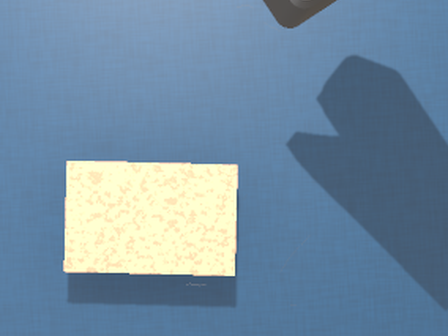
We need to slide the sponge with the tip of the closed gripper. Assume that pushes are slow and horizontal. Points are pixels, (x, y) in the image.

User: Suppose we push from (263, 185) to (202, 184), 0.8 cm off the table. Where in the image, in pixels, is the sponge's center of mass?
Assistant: (151, 216)

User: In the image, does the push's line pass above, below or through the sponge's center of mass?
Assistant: Above it

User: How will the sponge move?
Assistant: It slides, and turns counterclockwise by about 10° (seen from above).
